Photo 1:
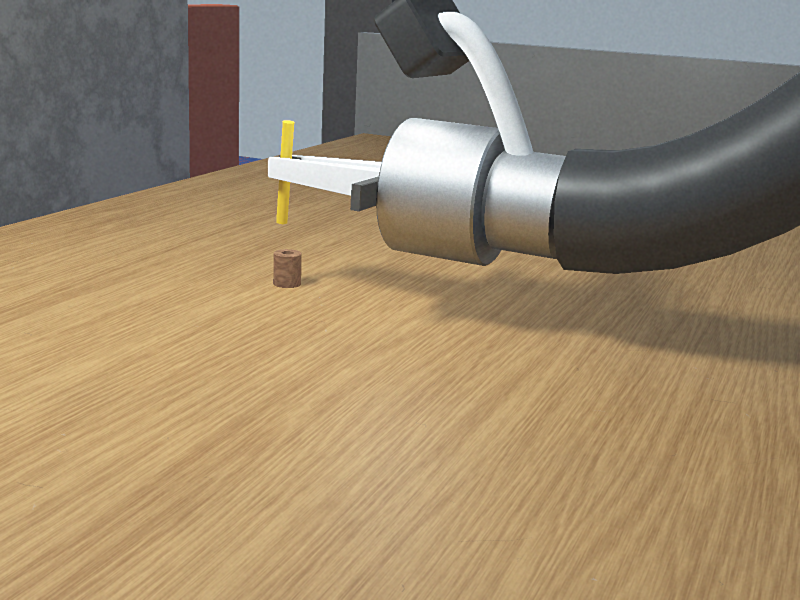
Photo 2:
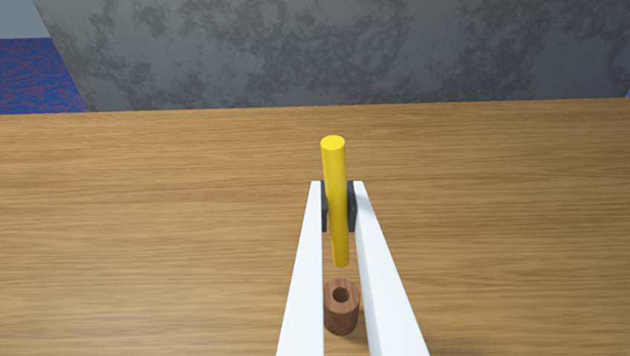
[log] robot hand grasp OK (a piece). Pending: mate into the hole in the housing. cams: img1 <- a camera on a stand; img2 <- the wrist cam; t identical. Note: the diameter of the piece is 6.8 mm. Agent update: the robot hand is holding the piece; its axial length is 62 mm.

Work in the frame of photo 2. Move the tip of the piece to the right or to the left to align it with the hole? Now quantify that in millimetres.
right, 0.5 mm
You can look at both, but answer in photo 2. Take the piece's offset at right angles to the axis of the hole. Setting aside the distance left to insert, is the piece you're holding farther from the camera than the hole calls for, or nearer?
Farther
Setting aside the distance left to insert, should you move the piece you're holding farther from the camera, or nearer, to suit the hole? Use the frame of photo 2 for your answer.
Nearer
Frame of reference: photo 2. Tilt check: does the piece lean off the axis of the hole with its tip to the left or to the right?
right
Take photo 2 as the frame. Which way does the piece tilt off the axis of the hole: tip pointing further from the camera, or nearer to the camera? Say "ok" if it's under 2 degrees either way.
further
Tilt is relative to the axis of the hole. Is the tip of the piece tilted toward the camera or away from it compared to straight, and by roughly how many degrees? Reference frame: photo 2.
Away from the camera, 6°
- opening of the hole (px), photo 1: (287, 252)
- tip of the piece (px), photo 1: (281, 222)
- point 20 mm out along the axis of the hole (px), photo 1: (288, 220)
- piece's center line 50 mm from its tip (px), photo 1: (287, 142)
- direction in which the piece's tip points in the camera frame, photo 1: [-0.11, 0.91, 0.40]
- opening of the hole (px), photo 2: (340, 294)
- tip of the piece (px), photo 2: (341, 260)
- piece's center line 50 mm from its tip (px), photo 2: (334, 174)
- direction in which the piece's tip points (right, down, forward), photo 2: [0.09, 0.73, 0.68]
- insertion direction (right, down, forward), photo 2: [0.02, 0.80, 0.61]
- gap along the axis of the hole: 18.4 mm
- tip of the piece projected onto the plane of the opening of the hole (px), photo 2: (340, 285)
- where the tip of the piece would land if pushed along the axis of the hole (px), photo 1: (281, 251)
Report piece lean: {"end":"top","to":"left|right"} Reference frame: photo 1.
{"end":"top","to":"right"}
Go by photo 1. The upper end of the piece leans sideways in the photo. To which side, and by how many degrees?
Right, 3°
